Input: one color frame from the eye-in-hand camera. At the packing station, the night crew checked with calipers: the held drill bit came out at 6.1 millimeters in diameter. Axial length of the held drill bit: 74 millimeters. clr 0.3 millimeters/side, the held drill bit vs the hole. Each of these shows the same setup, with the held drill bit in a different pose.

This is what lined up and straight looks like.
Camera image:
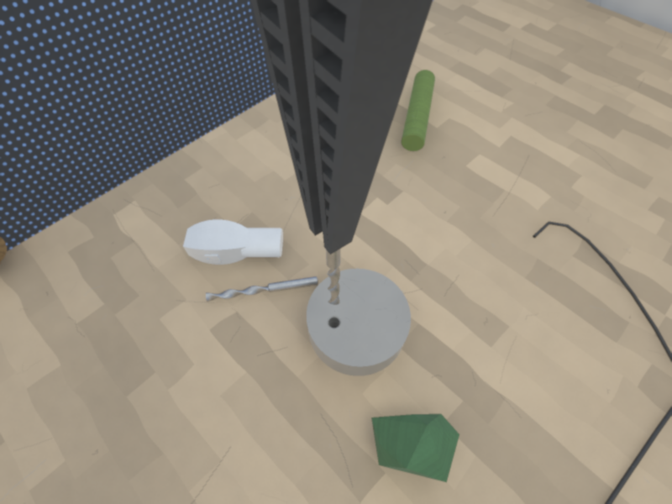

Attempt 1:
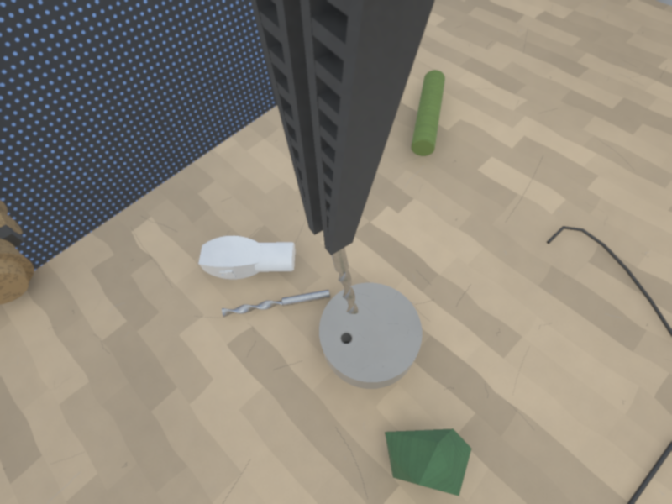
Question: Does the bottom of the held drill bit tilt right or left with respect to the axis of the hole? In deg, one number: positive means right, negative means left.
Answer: 5

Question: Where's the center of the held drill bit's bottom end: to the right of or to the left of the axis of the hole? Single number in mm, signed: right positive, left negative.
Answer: 4.5
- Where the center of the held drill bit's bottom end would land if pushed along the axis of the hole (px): (353, 334)
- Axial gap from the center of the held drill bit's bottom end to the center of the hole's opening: 38.4 mm
